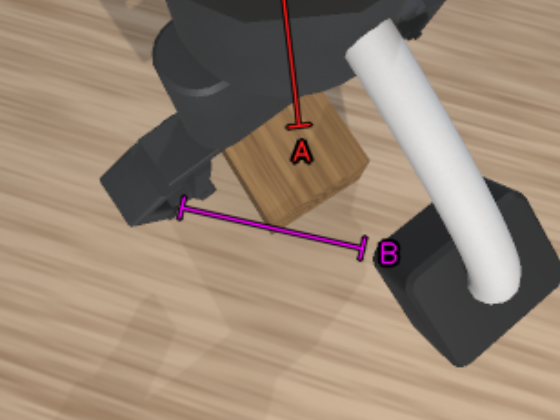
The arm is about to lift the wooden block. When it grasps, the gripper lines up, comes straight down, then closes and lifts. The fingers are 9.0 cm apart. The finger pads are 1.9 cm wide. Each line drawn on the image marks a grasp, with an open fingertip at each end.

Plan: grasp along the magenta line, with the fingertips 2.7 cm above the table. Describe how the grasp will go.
It slips out as the fingers close.
